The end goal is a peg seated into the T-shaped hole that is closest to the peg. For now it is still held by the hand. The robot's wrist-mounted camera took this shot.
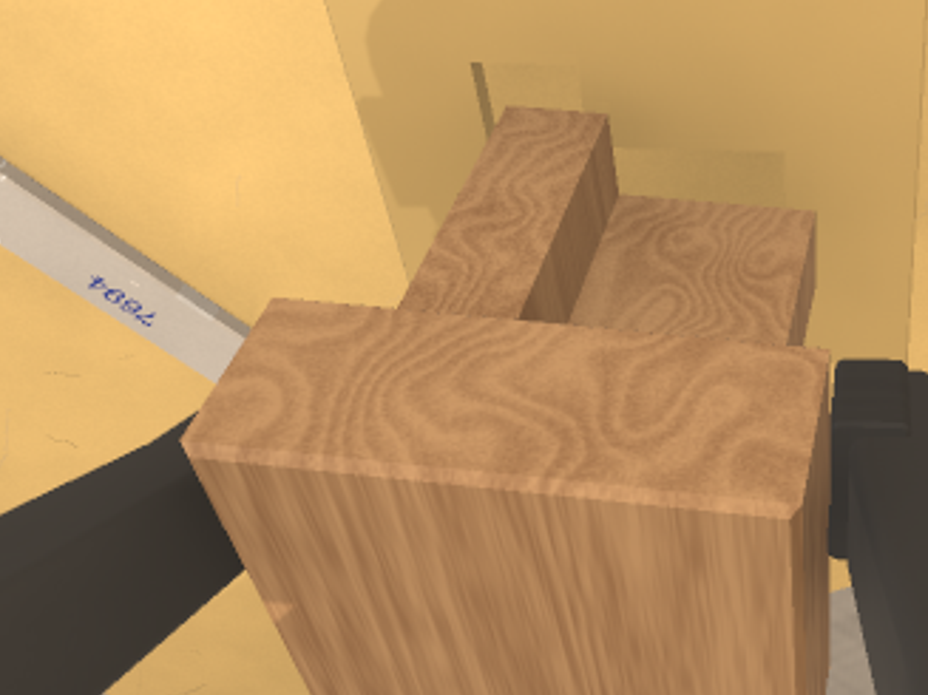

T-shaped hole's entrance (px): (641, 187)
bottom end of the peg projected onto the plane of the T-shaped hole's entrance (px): (678, 205)
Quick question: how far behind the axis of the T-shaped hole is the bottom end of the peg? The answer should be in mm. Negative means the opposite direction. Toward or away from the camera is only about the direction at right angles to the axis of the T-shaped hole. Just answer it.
2
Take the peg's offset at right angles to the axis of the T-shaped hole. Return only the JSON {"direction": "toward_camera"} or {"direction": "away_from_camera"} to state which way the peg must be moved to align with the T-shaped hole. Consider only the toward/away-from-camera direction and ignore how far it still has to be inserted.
{"direction": "toward_camera"}
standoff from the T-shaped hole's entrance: 5 mm
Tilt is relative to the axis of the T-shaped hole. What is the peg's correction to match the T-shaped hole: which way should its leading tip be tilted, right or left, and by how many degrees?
Left, 5 degrees
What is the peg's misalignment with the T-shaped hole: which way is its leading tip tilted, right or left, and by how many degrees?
Right, 5 degrees
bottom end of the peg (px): (673, 230)
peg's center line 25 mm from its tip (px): (630, 358)
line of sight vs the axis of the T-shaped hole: 41 deg
